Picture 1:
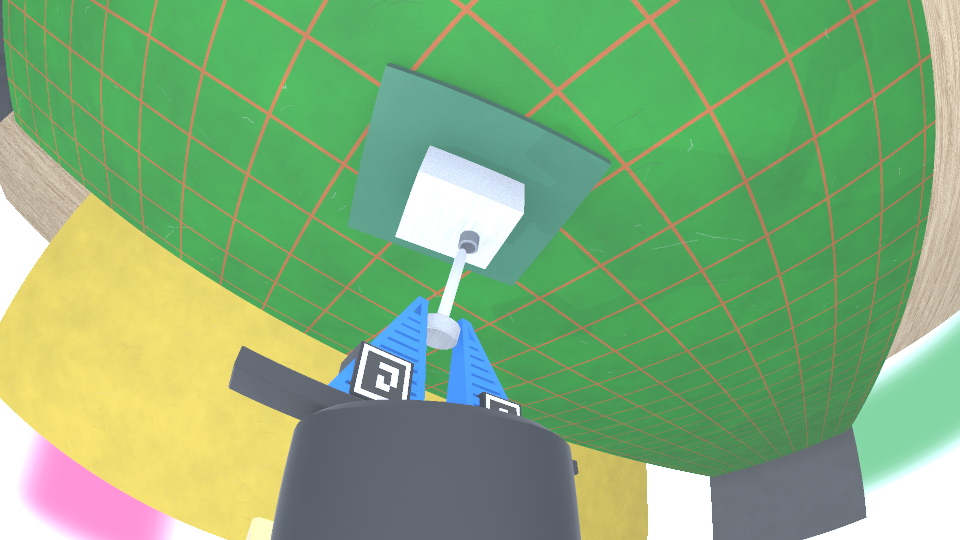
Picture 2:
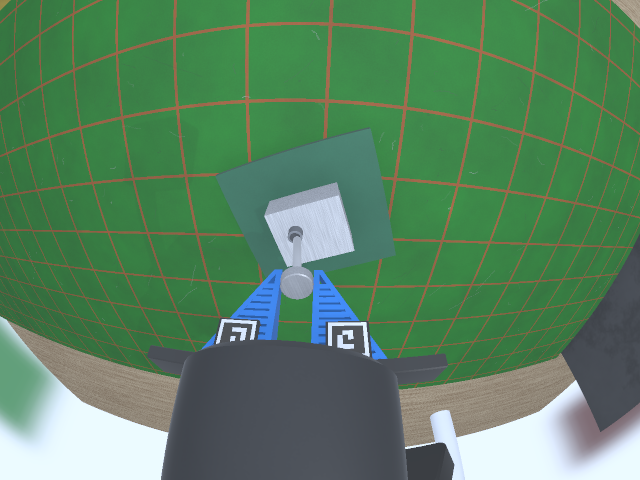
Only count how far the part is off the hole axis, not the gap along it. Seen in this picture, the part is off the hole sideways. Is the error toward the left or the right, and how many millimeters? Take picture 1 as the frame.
Toward the left, 2 mm
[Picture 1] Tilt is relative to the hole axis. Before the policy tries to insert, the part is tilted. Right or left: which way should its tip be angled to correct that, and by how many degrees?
Left, 5 degrees
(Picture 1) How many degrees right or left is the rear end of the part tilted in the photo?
5° left.
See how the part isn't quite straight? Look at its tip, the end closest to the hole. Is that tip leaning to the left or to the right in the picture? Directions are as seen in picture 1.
Right
